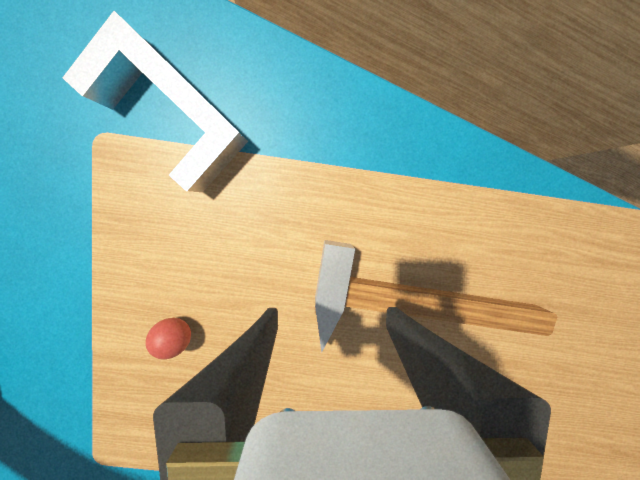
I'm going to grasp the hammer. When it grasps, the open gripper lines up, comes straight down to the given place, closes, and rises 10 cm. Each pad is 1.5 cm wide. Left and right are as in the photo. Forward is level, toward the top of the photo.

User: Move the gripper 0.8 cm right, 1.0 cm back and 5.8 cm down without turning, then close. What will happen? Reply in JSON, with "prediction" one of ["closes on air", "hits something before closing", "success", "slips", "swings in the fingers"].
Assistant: {"prediction": "hits something before closing"}

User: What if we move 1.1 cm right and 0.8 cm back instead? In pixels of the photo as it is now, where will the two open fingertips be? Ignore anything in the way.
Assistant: (295, 329) and (402, 328)

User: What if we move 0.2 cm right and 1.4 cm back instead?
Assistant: (281, 338) and (388, 337)

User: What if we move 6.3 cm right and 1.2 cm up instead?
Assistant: (381, 327) and (497, 326)

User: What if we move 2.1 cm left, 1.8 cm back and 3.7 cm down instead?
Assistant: (258, 318) and (345, 317)

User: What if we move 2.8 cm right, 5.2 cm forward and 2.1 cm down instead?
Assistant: (322, 233) and (421, 233)

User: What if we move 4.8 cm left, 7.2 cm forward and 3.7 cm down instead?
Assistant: (218, 204) and (311, 204)

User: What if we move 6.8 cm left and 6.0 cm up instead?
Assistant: (76, 393) and (257, 391)

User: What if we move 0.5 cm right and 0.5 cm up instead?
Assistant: (285, 322) and (397, 321)
